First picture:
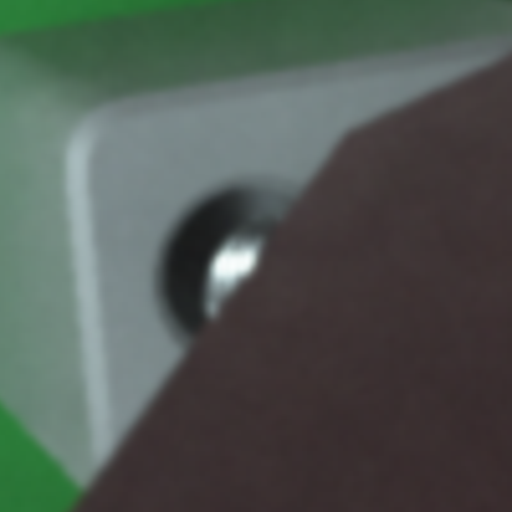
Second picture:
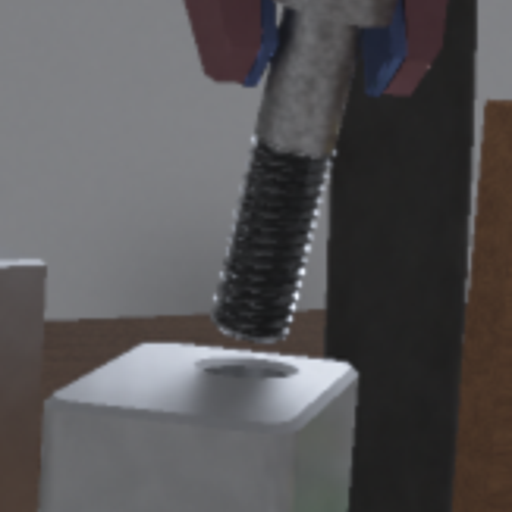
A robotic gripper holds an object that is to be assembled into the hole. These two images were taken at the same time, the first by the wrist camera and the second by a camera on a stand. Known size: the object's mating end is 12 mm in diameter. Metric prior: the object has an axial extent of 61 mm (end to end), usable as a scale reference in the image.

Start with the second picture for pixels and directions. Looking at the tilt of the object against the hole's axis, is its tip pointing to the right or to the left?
left

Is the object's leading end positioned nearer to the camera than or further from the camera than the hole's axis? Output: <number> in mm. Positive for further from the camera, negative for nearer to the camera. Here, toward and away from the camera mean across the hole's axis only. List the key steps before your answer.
The second picture: tip at (248, 327), hole at (246, 367)
The first picture: tip at (273, 292), hole at (249, 272)
Let g be the gap along the axis, d the offset away from the second picture's camera, and s the offset to the right in the second picture
s ≈ -0.1 mm
In the second picture it looks 5.9 mm out along the axis: 0.98 g + 0.2 d = 5.9
In the first picture it looks 0.3 mm across the axis (down is positive): 0.82 d - 0.58 s = 0.3
Solving: g = 6.0 mm, d = 0.3 mm
Answer: +0.3

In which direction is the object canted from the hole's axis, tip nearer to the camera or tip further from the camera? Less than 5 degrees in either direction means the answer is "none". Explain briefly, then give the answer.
If it were straight, the object would be seen about 80° from end-on
It's seen about 69° from end-on
Its tail end leans 80 - 69 = 11° nearer to the camera, so its tip points further from the camera
Answer: further
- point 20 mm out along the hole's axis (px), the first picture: (346, 335)
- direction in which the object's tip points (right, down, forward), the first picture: [-0.57, 0.13, 0.82]
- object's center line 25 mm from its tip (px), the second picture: (287, 170)
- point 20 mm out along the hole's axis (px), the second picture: (255, 234)
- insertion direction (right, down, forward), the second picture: [-0.09, 0.98, 0.18]
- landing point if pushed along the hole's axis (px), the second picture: (246, 367)
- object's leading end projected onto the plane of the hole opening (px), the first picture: (246, 274)
